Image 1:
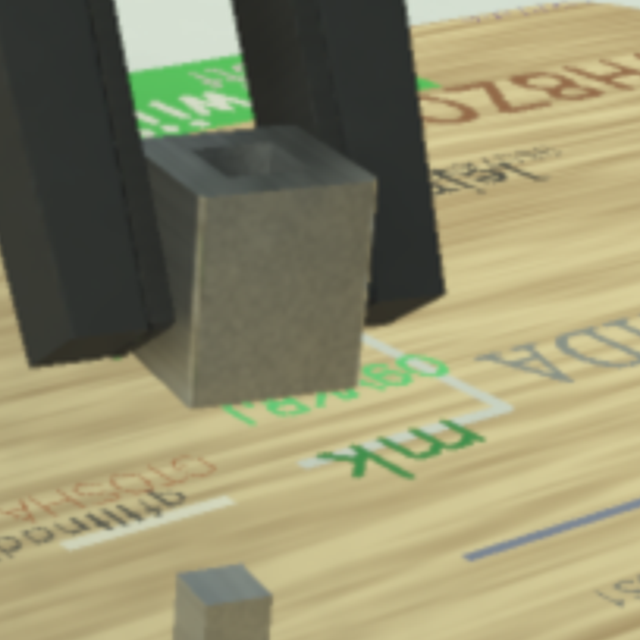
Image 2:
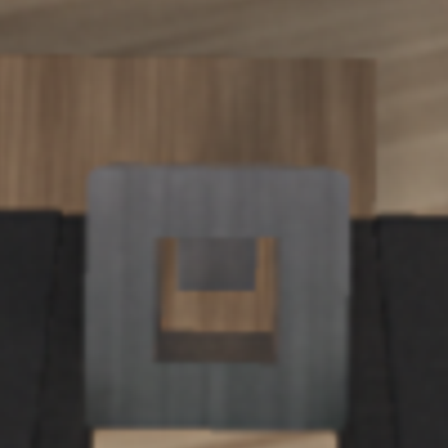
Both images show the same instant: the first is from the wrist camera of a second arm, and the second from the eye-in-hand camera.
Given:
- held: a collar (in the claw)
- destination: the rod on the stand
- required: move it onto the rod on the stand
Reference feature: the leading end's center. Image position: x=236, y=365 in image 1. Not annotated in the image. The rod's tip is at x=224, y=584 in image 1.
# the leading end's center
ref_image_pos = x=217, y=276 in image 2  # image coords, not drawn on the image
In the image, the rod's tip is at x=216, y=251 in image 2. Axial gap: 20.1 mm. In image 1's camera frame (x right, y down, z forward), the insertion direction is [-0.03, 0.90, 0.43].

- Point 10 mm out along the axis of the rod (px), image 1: x=231, y=478
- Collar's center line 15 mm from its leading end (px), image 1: x=247, y=191
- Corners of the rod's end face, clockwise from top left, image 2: x=177, y=210, x=257, y=211, x=256, y=291, x=176, y=290
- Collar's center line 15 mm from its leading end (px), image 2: x=217, y=296
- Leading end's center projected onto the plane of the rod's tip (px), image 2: x=217, y=255
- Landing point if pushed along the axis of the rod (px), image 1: x=221, y=582
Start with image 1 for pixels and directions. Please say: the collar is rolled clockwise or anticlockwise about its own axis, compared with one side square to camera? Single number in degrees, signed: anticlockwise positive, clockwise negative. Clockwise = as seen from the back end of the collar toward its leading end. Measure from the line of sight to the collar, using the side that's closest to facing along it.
26
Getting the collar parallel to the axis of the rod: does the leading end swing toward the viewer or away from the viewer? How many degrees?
0 degrees
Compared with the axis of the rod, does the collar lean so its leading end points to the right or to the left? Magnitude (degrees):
0 degrees
